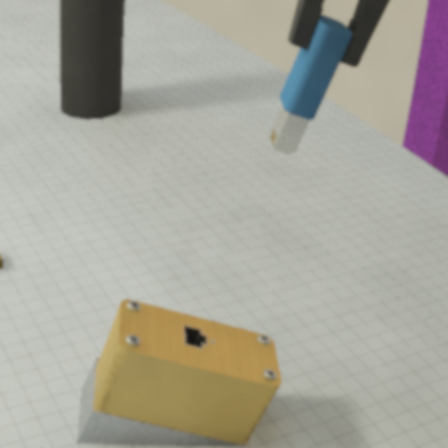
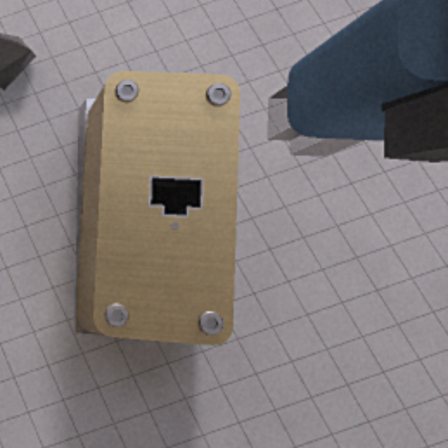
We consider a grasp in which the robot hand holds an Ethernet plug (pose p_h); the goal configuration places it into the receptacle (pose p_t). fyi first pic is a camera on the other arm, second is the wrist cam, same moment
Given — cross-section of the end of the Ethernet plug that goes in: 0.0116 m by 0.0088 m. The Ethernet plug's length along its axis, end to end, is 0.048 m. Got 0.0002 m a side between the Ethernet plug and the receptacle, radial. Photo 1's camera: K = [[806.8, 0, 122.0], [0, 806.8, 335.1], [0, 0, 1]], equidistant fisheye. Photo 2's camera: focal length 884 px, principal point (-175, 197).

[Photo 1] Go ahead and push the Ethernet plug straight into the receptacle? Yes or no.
Yes. It's lined up and straight, so slide it straight in.
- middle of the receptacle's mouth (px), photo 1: (193, 336)
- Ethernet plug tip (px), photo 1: (279, 145)
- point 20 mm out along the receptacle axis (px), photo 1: (210, 298)
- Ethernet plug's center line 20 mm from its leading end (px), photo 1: (301, 95)
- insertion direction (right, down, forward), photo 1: [-0.29, 0.74, 0.60]
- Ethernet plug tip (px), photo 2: (307, 120)
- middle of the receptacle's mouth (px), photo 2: (176, 192)
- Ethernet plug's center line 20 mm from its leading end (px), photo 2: (363, 91)
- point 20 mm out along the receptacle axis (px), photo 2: (195, 181)
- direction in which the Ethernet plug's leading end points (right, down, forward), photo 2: [0.16, 0.11, 0.98]
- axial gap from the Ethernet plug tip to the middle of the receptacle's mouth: 89.7 mm
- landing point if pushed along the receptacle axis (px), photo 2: (176, 192)
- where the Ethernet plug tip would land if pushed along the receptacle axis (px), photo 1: (193, 336)
